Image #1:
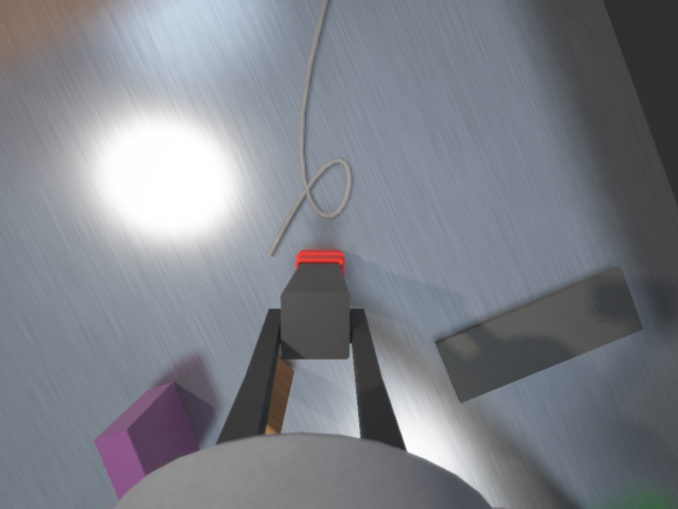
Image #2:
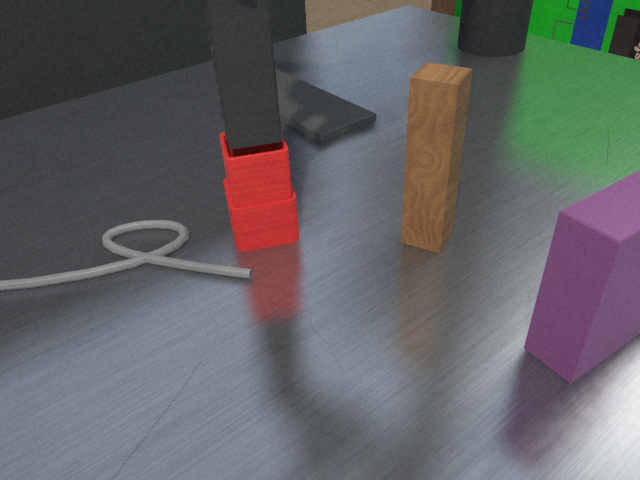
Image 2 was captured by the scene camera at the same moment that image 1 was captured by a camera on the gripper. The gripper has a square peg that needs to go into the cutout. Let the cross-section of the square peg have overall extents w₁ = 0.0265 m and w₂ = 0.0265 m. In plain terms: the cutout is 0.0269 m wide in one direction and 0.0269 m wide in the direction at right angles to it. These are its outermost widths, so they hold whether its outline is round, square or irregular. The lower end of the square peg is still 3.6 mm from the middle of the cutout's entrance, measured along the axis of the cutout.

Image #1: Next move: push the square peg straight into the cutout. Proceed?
Yes. It's lined up and straight, so slide it straight in.
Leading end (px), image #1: (319, 283)
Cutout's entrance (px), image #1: (319, 282)
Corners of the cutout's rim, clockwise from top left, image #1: (298, 262), (340, 262), (339, 303), (299, 303)
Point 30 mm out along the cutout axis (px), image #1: (318, 291)
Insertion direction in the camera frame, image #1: [0.00, -0.09, 1.00]
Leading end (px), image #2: (252, 134)
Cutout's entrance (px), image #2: (252, 140)
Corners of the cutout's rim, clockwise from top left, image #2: (223, 133), (273, 126), (283, 148), (229, 157)
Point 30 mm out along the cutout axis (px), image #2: (245, 83)
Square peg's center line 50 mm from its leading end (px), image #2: (238, 33)
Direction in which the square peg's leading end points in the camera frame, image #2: [0.05, 0.80, 0.60]
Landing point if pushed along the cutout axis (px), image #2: (252, 140)
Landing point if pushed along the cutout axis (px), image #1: (319, 283)
